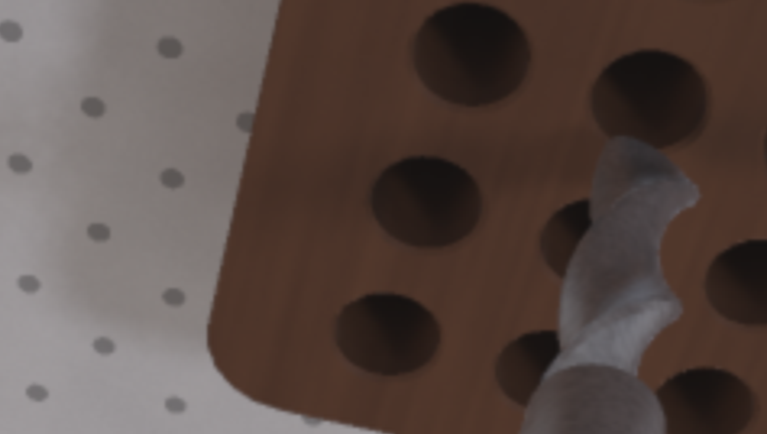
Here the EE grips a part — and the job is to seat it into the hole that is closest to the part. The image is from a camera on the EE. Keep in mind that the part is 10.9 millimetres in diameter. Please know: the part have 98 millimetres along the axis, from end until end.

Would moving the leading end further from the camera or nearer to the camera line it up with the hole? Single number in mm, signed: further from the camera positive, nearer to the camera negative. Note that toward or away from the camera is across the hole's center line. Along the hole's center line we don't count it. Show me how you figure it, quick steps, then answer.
Leading end at [649, 172], hole at [648, 104]
Gap along the axis ≈ 6.4 mm
Pushed straight in, it lands at [647, 137]
Its miss has a component of 33.4 px further from the camera
Scale that way ≈ 8.17 px/mm
Offset = 33.4 / 8.17 = 4.1 mm
=> -4.1
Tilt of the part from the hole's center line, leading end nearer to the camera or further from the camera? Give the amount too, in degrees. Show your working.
If it were straight, the part would be seen about 34° from end-on
It's seen about 21° from end-on
Its back end leans 34 - 21 = 13° nearer to the camera, so its leading end points further from the camera
=> further, 13°
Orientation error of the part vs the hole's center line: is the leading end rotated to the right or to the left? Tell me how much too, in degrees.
right, 5°
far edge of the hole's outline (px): [651, 153]
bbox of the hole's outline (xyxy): [590, 53, 707, 153]
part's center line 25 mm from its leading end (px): [628, 270]
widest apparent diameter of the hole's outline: 117 px
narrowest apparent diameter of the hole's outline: 99 px
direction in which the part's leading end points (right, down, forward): [0.12, -0.45, 0.89]
